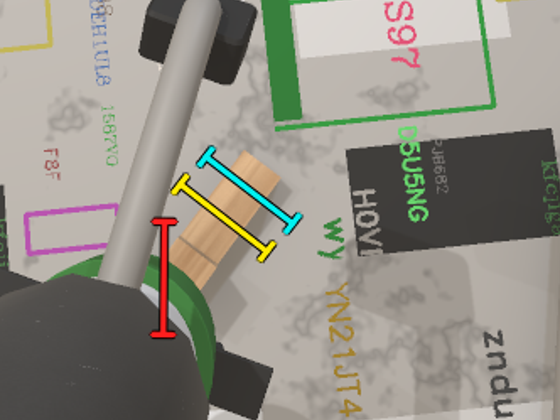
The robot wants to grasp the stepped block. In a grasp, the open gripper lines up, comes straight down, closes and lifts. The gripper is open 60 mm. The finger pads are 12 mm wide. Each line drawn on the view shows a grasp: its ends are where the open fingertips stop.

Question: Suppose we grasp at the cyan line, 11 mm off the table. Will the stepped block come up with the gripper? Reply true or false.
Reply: true
